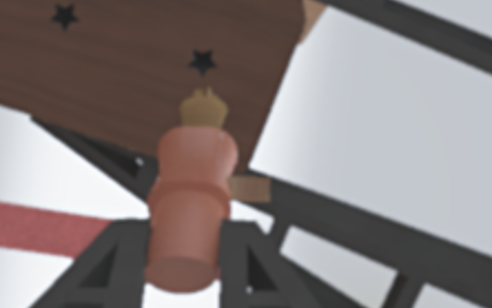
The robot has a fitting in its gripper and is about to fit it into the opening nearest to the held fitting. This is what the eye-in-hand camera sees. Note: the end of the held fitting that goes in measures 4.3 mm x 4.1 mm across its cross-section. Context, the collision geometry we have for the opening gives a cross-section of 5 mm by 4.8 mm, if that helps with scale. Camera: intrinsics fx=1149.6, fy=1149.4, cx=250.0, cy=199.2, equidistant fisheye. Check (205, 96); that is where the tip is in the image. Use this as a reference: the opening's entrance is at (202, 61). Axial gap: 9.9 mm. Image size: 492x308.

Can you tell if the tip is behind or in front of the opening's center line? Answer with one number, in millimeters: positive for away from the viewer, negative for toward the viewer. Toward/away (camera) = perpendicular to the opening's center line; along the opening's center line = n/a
3.0
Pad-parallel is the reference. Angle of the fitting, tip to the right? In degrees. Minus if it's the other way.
2
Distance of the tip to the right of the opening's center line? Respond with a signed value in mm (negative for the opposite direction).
1.0
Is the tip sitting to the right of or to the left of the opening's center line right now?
right
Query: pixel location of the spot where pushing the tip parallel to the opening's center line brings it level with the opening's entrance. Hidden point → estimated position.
(206, 78)
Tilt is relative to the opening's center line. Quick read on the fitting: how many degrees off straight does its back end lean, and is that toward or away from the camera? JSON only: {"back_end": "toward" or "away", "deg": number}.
{"back_end": "away", "deg": 4}
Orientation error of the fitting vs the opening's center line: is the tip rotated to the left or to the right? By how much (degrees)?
1° right
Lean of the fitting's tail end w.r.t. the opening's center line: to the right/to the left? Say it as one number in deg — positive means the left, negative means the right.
1
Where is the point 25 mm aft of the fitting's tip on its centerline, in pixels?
(196, 161)
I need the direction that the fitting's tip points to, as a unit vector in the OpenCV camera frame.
[0.02, -0.47, 0.88]
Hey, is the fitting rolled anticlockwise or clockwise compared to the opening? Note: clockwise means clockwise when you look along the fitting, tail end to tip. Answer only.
anticlockwise
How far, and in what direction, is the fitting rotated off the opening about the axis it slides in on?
19 degrees counterclockwise
